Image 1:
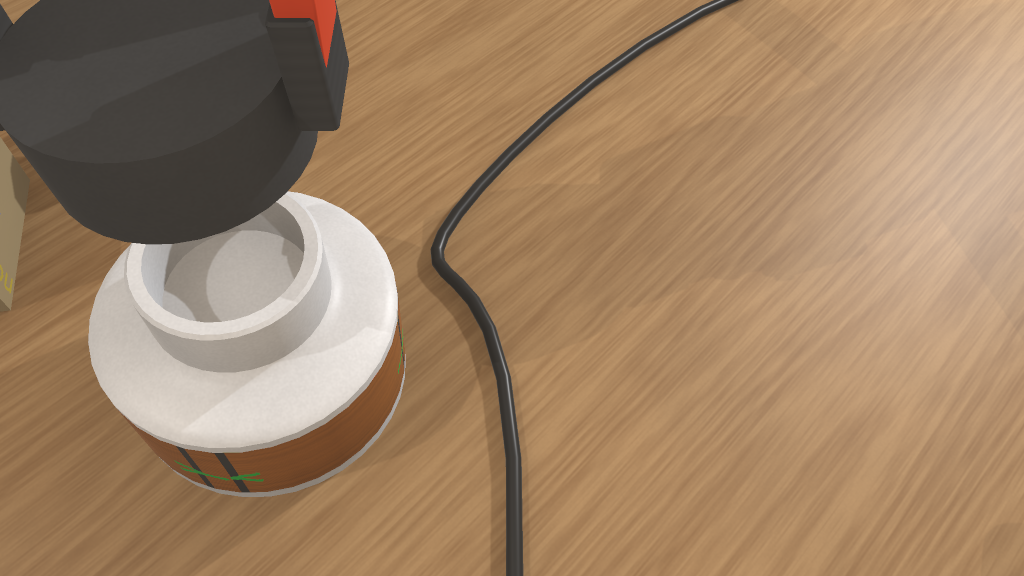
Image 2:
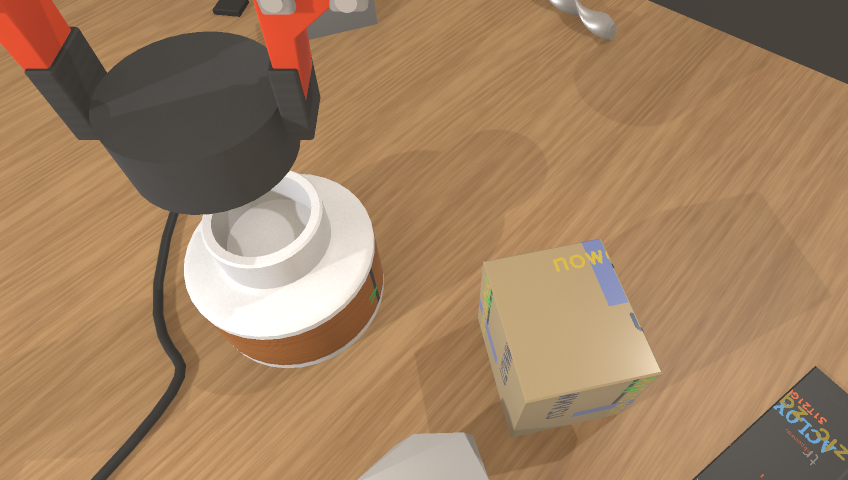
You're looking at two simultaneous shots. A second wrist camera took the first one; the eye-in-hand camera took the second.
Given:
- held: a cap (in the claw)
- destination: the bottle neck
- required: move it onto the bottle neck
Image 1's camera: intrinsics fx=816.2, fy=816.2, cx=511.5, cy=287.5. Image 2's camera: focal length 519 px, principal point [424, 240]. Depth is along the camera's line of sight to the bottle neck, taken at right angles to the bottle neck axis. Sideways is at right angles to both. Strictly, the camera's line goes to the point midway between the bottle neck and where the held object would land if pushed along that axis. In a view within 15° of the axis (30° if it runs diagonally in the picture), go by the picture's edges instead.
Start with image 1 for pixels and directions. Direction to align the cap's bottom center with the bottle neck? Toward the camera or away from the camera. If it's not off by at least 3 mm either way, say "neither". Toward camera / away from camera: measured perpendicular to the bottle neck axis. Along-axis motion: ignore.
neither
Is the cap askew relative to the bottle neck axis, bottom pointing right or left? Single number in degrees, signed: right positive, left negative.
3
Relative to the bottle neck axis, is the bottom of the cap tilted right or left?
right
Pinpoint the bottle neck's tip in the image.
[223, 253]
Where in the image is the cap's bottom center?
[186, 138]
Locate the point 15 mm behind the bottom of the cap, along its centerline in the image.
[157, 79]
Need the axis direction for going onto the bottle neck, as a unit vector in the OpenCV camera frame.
[-0.05, 0.54, 0.84]
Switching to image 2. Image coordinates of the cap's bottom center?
[216, 147]
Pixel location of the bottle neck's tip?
[261, 213]
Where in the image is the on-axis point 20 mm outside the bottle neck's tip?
[242, 178]
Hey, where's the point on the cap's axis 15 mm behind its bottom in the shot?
[198, 109]
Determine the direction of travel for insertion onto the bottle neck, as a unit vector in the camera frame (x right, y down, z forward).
[0.05, 0.53, 0.84]
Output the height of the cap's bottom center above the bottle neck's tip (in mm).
36.6
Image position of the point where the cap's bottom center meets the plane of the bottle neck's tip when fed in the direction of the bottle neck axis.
[256, 217]
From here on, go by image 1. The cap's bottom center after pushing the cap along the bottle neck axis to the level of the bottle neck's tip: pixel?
[232, 249]
